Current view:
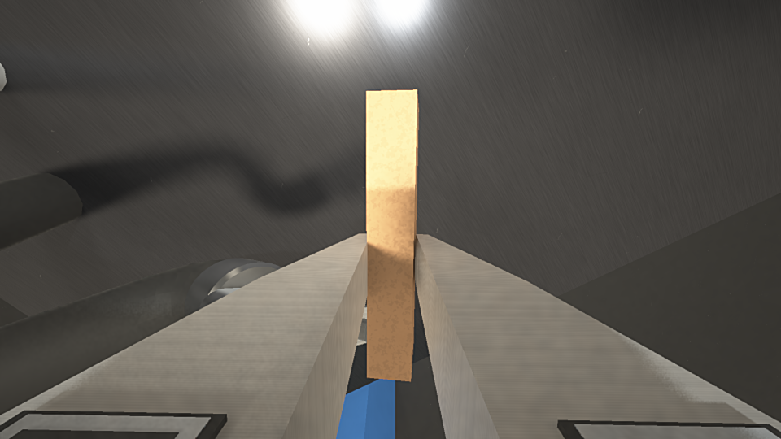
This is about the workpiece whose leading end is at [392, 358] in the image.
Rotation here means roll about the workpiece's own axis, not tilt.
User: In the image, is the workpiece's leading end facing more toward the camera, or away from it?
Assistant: Away
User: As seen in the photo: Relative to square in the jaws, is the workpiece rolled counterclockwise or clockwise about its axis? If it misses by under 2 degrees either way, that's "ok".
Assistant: Clockwise
